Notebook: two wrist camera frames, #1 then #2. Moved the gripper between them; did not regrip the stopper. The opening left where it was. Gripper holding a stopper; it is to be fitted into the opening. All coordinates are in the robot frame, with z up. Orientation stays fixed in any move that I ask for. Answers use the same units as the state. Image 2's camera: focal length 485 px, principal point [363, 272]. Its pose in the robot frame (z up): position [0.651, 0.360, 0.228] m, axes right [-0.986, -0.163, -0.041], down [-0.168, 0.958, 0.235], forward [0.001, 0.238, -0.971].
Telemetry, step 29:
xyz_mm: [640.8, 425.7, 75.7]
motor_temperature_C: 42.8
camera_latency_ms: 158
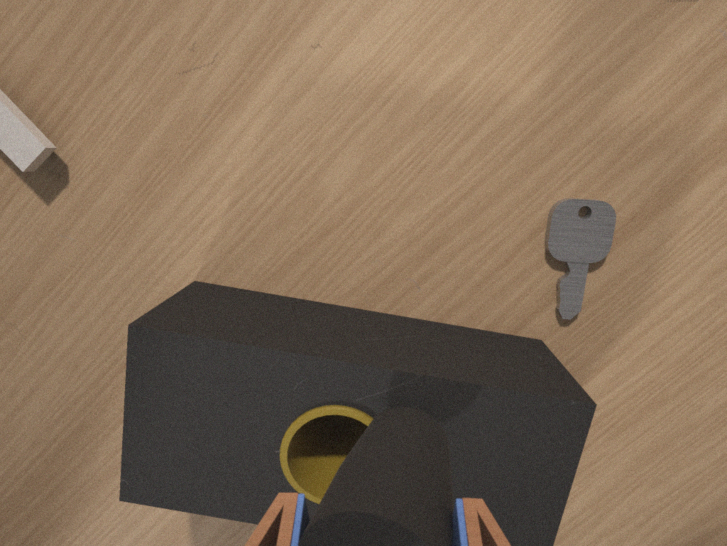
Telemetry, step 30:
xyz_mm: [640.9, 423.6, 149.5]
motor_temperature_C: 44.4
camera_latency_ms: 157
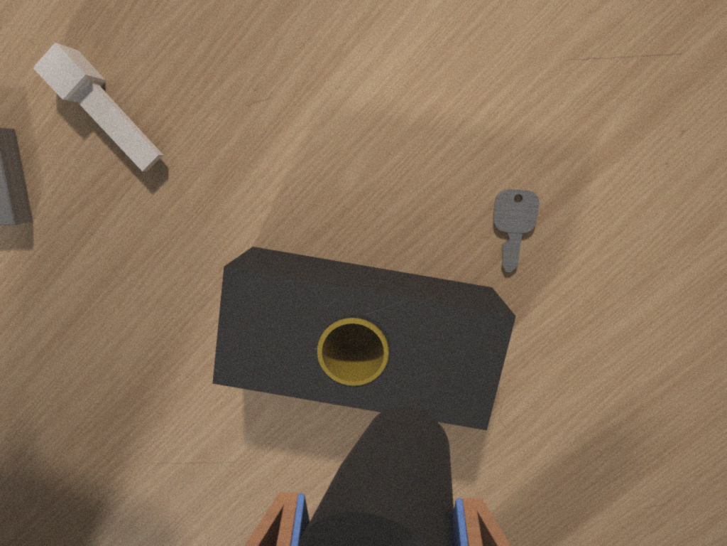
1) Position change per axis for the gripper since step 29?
[0.1, -2.1, 73.8]
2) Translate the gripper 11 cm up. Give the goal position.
[640.9, 423.6, 259.5]
